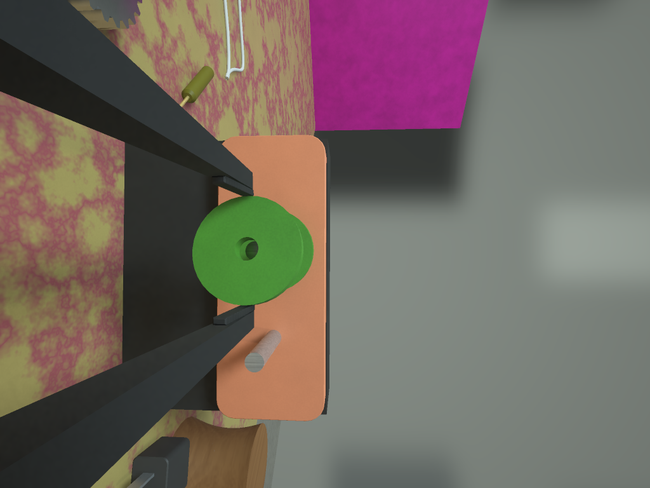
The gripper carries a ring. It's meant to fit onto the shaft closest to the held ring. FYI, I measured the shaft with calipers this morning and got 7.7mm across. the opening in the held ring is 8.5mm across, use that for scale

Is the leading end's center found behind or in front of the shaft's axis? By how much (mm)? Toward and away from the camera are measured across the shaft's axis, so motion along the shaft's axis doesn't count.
0 mm

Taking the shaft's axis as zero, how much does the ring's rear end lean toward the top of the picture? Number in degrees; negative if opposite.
10

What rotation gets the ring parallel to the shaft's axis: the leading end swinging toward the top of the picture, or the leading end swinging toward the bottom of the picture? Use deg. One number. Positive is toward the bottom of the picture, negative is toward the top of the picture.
-10
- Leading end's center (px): (250, 251)
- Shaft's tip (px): (255, 251)
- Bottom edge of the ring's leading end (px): (249, 305)
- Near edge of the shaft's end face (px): (264, 250)
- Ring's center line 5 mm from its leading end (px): (246, 248)
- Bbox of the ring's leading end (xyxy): [199, 200, 303, 304]
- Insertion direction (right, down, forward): [0.06, 0.01, 1.00]
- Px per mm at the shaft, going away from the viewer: 2.5
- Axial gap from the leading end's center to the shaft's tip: 6 mm
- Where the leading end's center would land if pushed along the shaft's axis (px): (254, 251)
